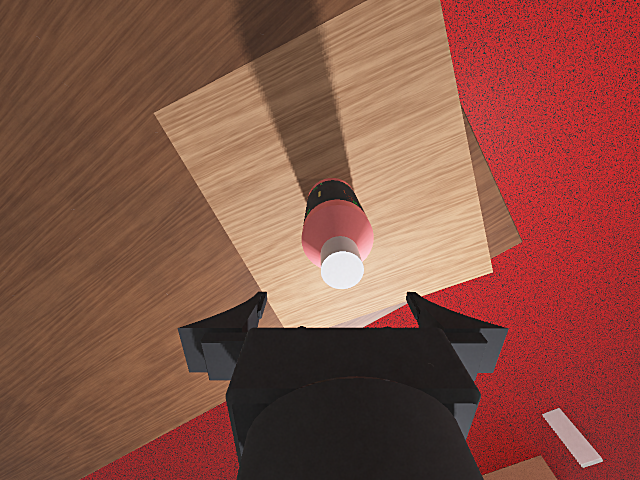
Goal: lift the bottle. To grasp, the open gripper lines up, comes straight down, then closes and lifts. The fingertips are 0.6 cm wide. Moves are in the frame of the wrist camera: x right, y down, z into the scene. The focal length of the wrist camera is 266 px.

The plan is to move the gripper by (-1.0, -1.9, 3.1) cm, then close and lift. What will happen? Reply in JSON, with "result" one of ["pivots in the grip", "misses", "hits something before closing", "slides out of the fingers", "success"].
{"result": "success"}

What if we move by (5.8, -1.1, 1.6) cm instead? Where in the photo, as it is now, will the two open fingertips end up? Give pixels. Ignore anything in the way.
(361, 273) and (487, 273)

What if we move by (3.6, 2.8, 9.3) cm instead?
(325, 304) and (411, 304)

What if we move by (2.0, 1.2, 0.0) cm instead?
(301, 315) and (440, 315)

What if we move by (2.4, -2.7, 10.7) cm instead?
(313, 244) and (395, 245)

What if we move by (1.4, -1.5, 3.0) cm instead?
(295, 264) and (411, 264)

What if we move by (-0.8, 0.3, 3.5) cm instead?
(266, 289) and (379, 289)

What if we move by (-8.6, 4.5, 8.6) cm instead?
(191, 324) and (280, 324)

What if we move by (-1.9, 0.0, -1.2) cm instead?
(227, 299) and (377, 300)
